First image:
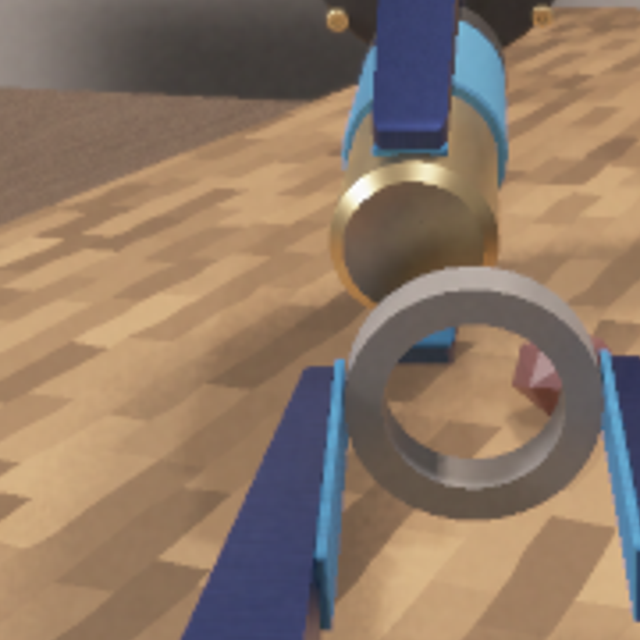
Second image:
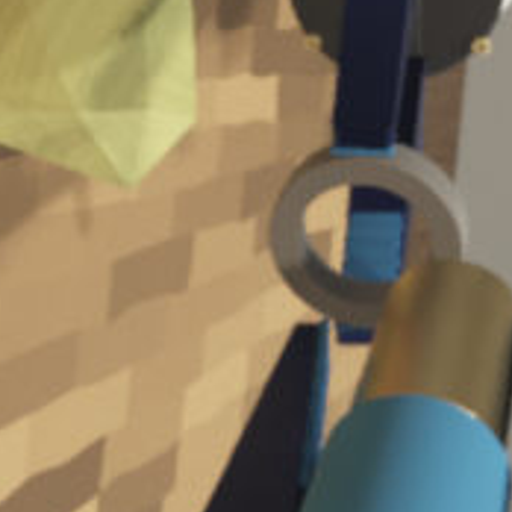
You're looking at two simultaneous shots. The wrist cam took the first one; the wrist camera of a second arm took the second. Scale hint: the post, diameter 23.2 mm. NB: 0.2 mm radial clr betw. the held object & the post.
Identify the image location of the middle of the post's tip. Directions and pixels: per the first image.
x=413, y=248
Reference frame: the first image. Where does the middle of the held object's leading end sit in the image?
x=472, y=380
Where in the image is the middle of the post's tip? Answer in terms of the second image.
x=455, y=314
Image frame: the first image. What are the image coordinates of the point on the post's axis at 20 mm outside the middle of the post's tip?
x=405, y=310
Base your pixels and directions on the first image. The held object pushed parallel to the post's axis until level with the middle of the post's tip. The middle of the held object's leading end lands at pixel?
x=473, y=359
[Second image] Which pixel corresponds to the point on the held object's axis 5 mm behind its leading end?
x=369, y=230
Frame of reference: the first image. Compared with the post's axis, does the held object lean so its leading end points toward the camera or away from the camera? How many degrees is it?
Toward, 2°
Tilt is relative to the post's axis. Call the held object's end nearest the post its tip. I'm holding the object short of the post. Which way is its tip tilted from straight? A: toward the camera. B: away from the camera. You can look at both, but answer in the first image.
A
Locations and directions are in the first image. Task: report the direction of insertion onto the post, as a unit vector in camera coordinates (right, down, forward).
[0.04, -0.25, 0.97]
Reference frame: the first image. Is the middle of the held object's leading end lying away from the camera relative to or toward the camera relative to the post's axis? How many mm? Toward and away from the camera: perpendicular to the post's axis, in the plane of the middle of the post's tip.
Away, 15.6 mm
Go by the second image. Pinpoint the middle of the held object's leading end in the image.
x=365, y=245
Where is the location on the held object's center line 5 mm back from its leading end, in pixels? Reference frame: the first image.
x=473, y=399
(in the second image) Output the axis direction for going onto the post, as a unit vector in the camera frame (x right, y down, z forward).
[-0.16, 0.34, -0.93]
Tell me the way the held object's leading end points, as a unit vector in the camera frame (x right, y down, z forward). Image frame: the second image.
[-0.12, 0.37, -0.92]
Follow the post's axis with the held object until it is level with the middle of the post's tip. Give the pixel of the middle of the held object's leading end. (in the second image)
x=357, y=265
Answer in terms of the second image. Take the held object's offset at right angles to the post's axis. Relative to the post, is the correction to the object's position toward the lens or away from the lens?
Away from the lens
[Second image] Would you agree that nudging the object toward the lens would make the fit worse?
Yes
